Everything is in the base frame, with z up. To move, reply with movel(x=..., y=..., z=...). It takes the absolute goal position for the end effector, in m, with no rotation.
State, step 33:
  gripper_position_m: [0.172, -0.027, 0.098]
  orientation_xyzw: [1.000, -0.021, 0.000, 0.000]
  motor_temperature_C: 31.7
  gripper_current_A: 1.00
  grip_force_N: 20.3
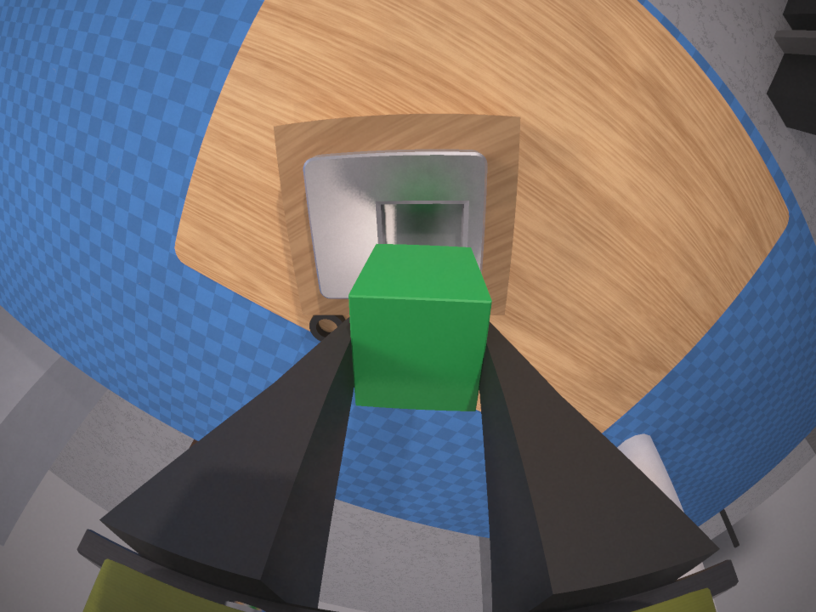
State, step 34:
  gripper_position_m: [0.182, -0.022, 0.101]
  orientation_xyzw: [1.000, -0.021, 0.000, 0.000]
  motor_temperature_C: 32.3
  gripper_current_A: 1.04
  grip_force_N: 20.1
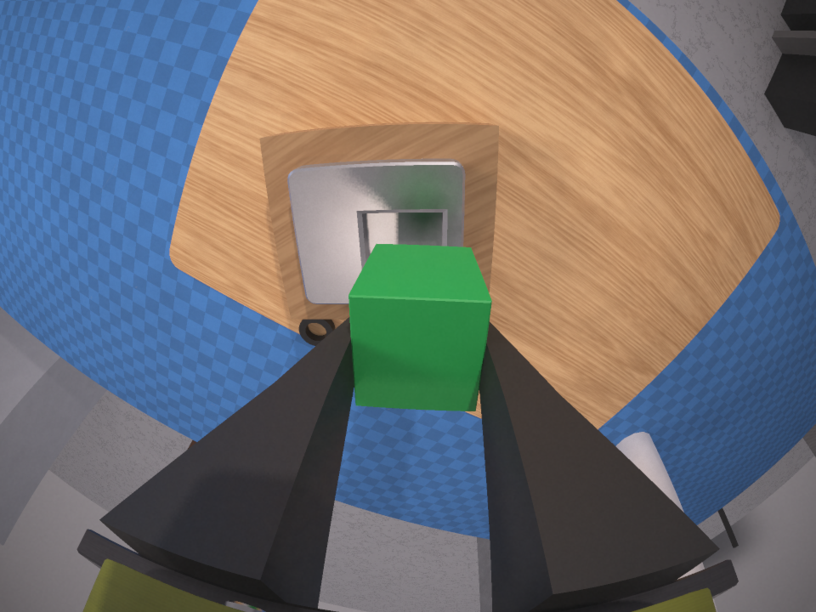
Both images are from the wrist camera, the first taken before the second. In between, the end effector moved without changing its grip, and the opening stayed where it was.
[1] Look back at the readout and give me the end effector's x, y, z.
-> [0.182, -0.022, 0.101]
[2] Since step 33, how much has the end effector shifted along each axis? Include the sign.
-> [0.010, 0.005, 0.003]
